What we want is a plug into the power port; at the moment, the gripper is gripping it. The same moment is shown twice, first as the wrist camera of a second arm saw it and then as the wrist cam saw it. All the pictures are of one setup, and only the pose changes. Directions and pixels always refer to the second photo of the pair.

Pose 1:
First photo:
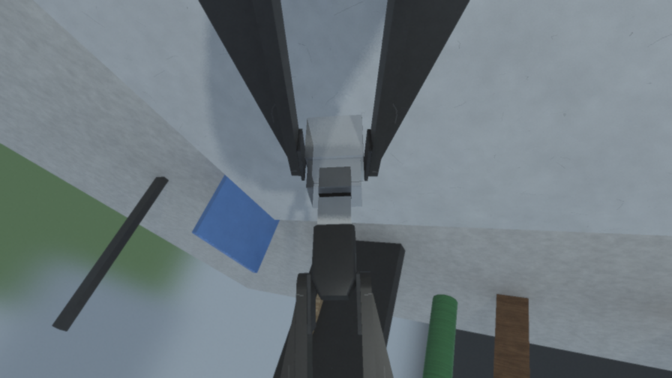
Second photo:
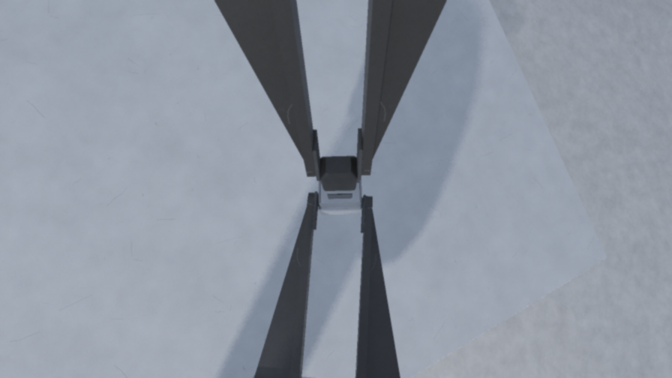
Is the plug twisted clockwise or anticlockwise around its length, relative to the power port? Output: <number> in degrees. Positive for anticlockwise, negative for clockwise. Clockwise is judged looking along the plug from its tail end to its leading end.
0.0
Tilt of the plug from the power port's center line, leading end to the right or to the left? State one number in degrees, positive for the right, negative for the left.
0.0

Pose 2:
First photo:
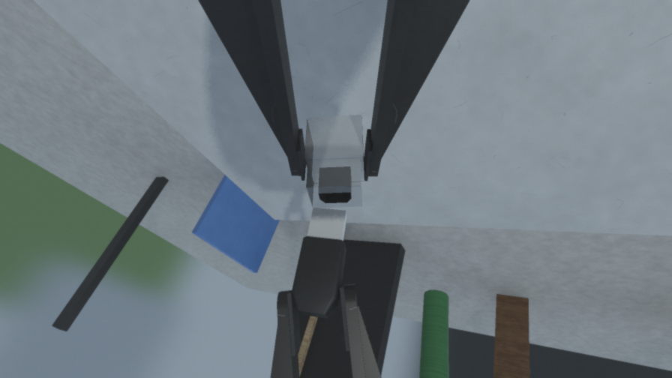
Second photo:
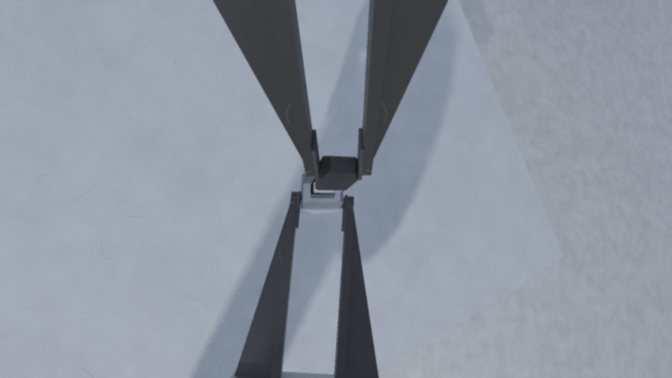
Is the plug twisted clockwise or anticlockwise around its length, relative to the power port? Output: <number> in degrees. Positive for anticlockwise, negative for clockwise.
0.1
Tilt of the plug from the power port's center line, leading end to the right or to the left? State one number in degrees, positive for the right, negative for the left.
-8.1

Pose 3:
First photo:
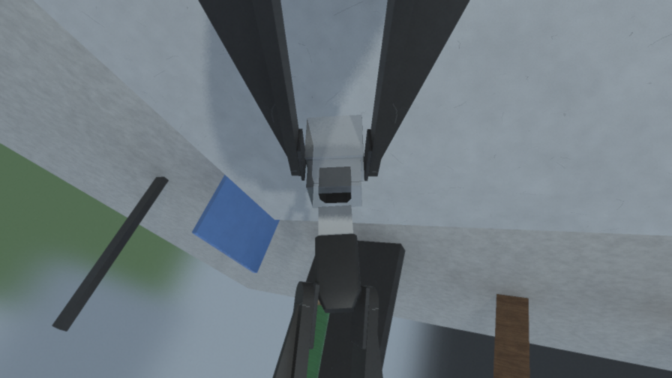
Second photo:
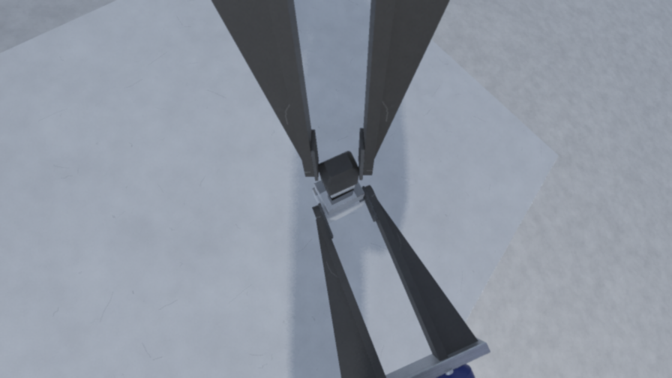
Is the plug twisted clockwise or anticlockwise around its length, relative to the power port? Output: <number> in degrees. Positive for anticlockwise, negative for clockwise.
-2.3
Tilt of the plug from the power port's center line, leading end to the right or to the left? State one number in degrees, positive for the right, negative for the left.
2.2

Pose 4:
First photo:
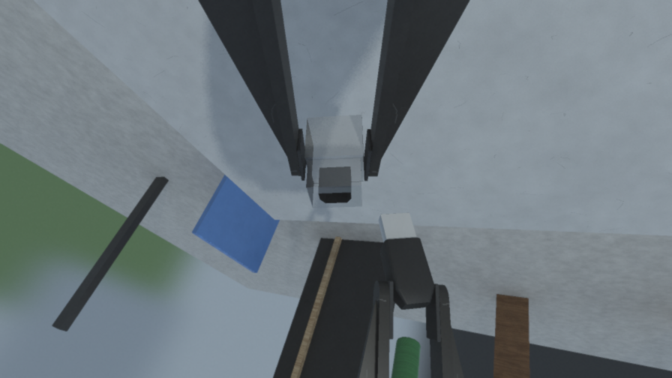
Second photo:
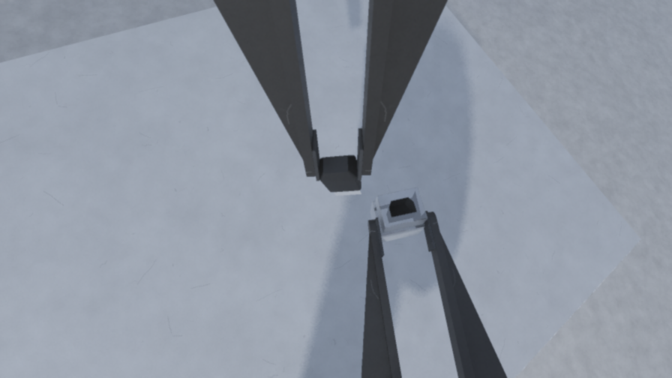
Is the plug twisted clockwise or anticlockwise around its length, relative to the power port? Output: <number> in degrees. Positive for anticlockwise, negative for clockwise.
-11.3
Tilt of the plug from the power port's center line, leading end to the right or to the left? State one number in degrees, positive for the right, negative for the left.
5.6

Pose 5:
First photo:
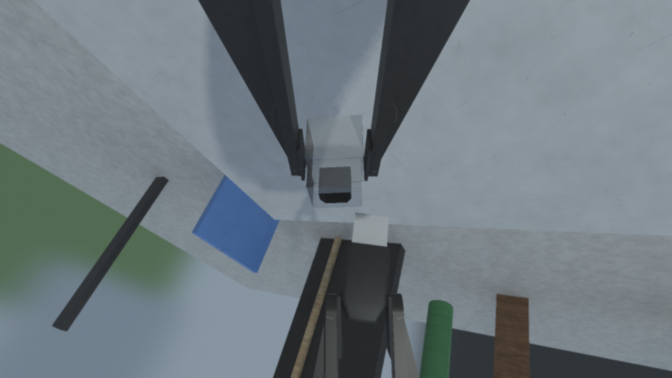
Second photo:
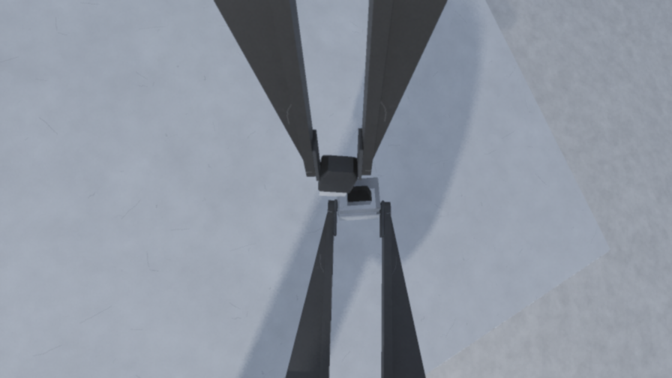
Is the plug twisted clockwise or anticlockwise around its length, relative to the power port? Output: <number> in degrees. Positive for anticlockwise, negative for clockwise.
-5.4
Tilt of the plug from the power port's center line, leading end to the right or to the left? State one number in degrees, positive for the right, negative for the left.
-7.2
